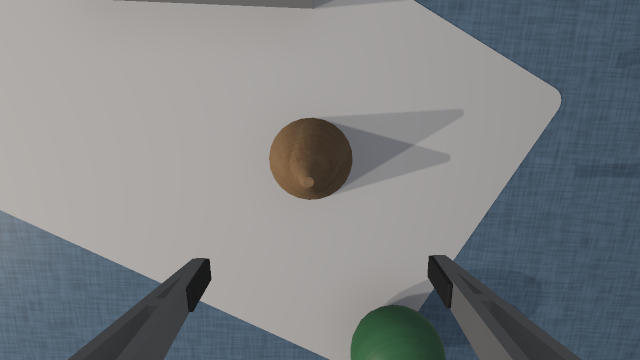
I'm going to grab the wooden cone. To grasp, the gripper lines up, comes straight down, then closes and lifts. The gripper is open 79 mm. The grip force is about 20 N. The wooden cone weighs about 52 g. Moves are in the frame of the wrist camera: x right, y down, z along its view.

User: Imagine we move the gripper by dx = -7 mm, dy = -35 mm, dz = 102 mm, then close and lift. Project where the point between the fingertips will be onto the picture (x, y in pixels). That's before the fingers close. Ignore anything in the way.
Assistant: (309, 175)

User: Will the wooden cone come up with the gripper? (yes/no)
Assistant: yes

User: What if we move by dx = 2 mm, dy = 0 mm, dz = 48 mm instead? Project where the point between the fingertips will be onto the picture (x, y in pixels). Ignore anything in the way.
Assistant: (323, 243)

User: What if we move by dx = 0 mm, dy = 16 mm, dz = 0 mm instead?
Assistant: (319, 311)
